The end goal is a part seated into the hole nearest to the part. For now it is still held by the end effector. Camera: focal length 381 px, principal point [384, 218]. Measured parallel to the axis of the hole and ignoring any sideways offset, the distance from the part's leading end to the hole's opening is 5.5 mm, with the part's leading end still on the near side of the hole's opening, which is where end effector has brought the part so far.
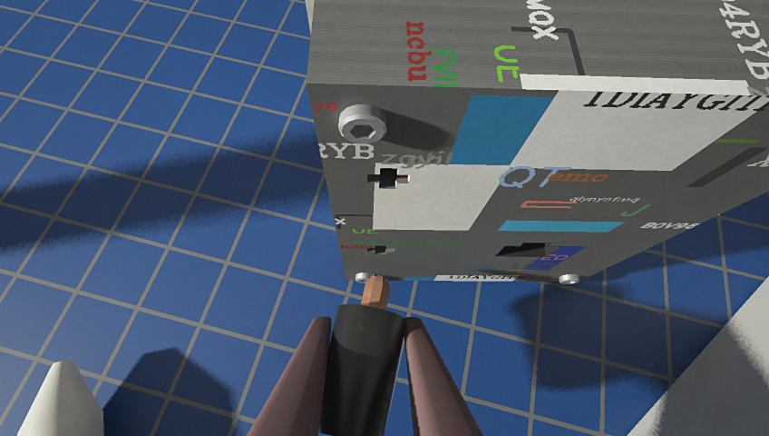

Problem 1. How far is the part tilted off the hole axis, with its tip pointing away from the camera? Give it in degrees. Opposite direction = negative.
+7

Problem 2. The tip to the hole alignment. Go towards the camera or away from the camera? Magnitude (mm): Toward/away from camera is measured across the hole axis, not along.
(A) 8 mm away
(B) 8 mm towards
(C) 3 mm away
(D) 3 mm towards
D

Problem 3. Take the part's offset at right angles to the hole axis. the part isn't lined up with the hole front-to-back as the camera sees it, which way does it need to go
forward, toward the camera

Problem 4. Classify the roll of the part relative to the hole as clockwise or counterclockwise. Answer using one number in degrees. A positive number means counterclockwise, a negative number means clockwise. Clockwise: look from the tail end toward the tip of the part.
0
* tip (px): [379, 278]
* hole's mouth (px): [380, 250]
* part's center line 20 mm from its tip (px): [360, 372]
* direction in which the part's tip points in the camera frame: [0.19, -0.85, 0.49]
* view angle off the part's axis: 69°
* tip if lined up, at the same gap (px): [380, 274]
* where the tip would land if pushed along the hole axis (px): [379, 254]
